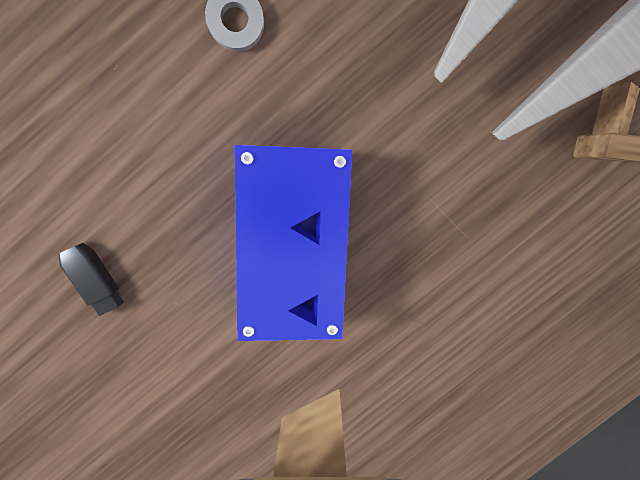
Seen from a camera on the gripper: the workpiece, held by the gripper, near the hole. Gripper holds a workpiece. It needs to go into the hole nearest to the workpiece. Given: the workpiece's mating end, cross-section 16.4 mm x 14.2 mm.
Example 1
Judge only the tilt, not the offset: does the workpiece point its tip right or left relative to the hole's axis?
Right
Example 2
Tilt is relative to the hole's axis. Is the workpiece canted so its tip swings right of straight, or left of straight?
Right
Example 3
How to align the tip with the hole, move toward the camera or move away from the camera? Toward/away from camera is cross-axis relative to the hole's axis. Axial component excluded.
Away
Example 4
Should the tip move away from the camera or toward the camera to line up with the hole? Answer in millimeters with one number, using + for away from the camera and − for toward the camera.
+10
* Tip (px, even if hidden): [320, 414]
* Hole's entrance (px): [307, 310]
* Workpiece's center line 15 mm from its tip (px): [320, 465]
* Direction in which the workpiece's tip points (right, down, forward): [0.00, -0.23, 0.97]
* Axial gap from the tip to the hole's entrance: 87 mm
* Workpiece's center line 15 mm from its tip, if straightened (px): [327, 463]
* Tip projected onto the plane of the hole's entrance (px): [300, 292]
